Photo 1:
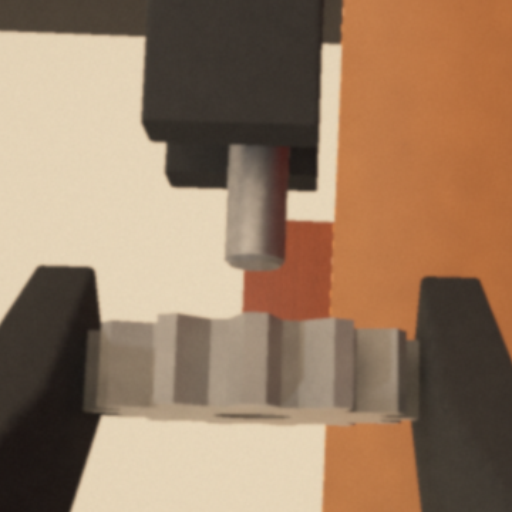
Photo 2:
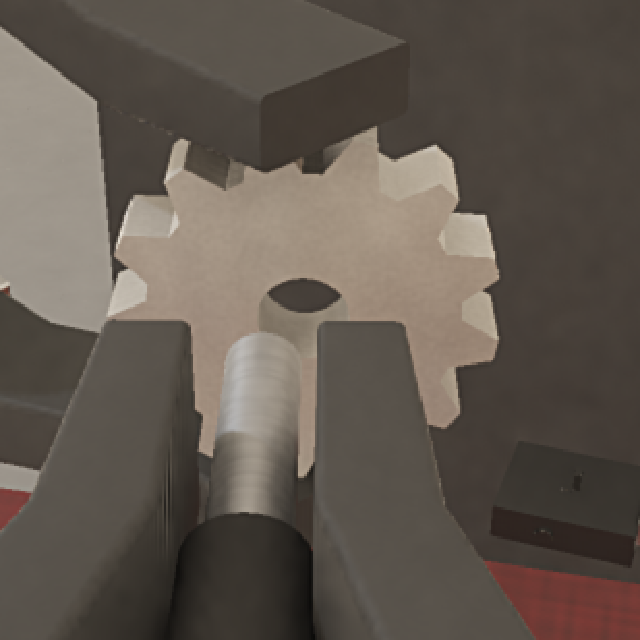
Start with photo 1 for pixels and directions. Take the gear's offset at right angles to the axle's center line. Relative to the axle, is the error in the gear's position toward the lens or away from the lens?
Away from the lens
